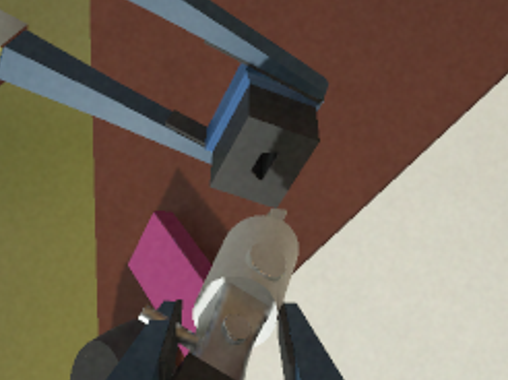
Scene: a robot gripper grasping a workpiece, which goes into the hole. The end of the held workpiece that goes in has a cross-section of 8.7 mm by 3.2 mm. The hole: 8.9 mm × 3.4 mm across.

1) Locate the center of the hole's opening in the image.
(263, 164)

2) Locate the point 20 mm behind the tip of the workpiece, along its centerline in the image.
(247, 281)

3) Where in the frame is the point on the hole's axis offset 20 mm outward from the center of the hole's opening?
(263, 232)

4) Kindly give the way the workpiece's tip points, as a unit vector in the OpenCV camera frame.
[0.27, -0.44, 0.86]

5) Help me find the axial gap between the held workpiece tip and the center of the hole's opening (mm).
7.4 mm

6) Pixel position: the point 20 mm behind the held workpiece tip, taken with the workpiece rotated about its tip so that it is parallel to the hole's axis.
(274, 293)

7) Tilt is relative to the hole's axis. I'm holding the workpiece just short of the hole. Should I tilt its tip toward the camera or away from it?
Toward the camera.

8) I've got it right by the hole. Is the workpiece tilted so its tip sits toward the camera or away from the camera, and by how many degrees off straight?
Tip away from the camera, 8°

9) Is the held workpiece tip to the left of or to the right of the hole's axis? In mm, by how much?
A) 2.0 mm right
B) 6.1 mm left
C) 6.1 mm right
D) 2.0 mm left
A

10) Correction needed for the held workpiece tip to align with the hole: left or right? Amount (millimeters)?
Left, 2.0 mm

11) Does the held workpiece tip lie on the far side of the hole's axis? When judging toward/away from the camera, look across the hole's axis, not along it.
Yes

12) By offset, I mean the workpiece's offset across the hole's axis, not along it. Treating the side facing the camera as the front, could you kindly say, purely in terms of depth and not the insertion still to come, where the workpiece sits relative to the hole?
Behind it

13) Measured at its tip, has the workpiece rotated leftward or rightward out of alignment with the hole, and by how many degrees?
Rightward, 15°
